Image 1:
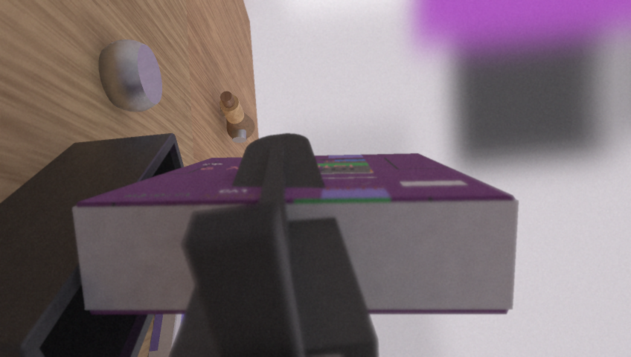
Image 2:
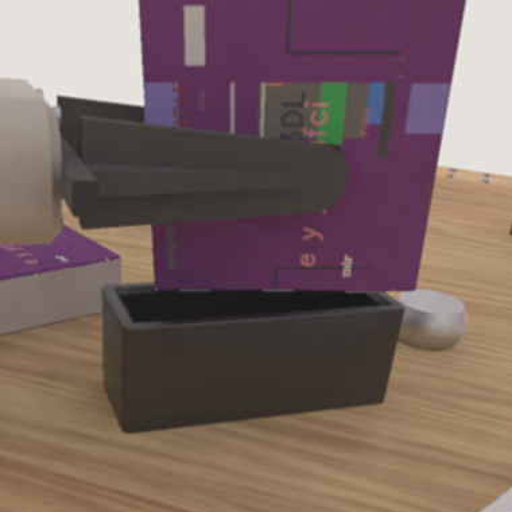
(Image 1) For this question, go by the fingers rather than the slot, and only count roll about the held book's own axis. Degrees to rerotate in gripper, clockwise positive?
-20°
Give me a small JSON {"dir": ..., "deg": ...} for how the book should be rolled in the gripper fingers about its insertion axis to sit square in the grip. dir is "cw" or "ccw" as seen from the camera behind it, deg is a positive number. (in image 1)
{"dir": "ccw", "deg": 20}
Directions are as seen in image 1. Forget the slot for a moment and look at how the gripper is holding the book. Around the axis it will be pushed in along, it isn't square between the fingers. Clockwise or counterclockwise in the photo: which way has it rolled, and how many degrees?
clockwise, 20 degrees
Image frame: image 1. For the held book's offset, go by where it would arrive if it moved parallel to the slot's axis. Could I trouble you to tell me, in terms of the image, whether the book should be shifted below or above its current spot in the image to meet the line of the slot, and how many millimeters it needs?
Below, 10.7 mm
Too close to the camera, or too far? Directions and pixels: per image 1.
Too far.
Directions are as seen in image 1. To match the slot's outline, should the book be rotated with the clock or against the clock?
against
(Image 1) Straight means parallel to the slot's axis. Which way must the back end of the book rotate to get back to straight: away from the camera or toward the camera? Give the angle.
Away from the camera, 3°
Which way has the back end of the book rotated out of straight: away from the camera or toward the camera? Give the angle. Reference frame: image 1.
Toward the camera, 3°
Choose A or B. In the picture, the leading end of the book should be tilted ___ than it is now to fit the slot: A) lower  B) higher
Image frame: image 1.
A
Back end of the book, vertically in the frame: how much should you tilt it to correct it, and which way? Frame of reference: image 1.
5°, up
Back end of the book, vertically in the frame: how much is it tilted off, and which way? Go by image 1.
5°, down
